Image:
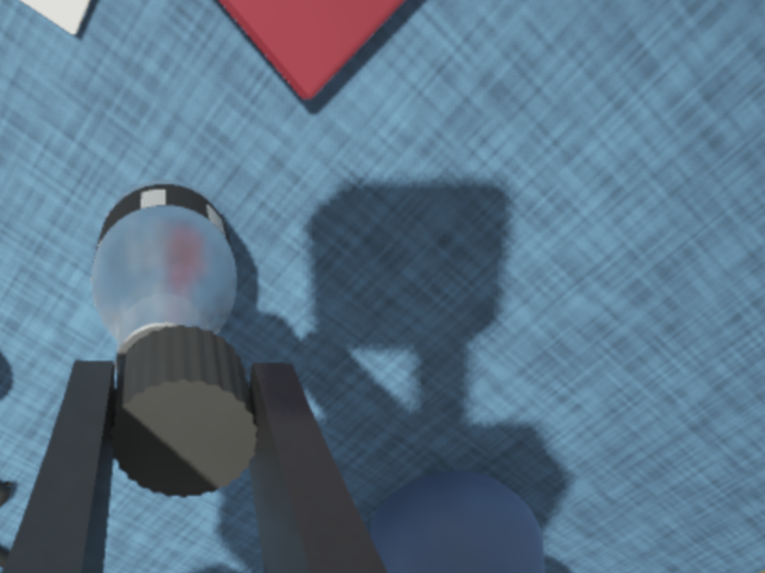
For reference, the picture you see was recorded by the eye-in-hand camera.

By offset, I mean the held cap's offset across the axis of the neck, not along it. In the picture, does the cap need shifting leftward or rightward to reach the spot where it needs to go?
It needs shifting leftward.
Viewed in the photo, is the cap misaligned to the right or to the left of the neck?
Right
